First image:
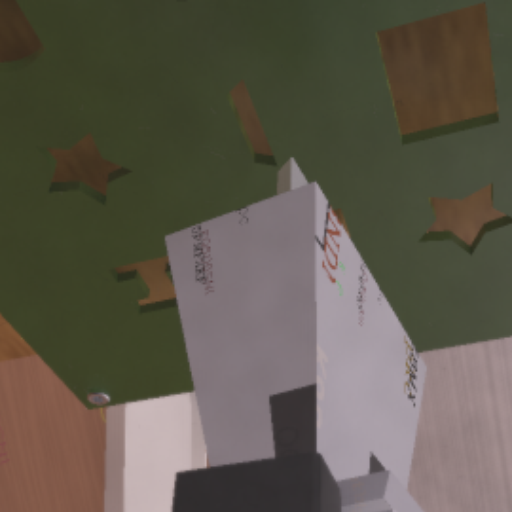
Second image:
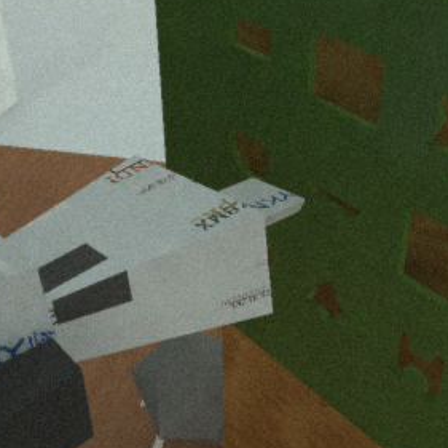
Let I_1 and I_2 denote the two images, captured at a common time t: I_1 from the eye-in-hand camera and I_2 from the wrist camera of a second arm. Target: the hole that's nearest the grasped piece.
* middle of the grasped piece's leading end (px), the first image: (306,198)
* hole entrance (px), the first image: (251,127)
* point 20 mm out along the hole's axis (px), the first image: (248,231)
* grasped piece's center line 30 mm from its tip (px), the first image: (309,385)
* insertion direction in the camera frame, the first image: [0.01, -0.87, 0.49]
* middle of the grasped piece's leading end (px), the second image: (279,194)
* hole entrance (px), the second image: (332,201)
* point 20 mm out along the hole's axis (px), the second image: (260,235)
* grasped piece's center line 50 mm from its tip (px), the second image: (26,304)
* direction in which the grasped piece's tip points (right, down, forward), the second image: [0.71, -0.36, 0.61]
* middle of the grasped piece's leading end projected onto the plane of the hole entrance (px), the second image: (337,169)
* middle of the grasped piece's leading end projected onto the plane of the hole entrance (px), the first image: (305,116)
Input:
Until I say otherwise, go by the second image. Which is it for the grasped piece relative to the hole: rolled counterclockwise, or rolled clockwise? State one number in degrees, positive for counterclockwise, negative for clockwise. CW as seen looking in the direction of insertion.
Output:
+9
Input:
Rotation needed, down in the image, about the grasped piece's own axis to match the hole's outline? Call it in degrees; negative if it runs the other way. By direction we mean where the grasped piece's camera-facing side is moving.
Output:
+9
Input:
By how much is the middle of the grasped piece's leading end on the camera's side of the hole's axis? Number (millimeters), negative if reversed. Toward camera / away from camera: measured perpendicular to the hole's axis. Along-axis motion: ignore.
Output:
+6
